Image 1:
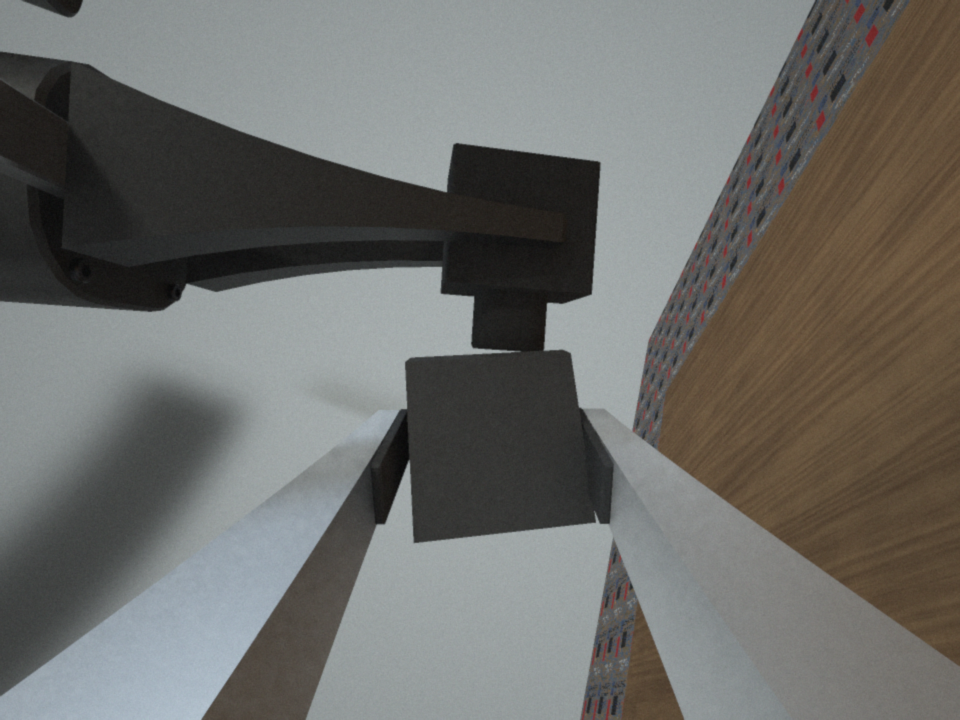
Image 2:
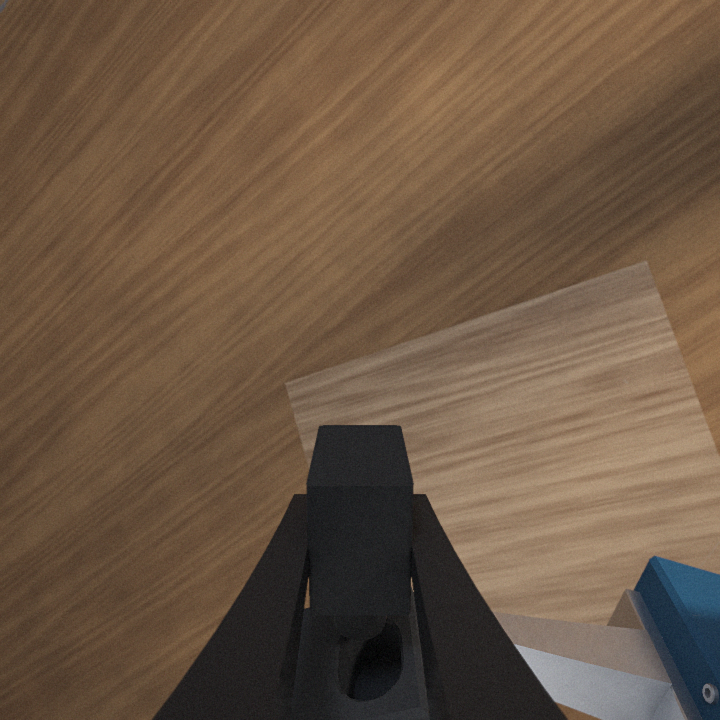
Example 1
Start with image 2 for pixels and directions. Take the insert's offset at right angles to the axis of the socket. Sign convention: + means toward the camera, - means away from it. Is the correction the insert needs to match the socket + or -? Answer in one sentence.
The correction is +.
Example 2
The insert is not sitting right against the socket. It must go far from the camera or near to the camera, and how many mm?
Near to the camera, by 9.5 mm.
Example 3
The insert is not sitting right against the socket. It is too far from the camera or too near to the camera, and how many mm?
Too far from the camera, by 9.5 mm.
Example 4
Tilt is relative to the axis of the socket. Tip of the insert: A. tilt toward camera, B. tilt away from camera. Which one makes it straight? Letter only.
B
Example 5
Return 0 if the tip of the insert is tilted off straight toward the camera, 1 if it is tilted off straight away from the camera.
0
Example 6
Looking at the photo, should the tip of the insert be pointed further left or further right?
It should be pointed further right.
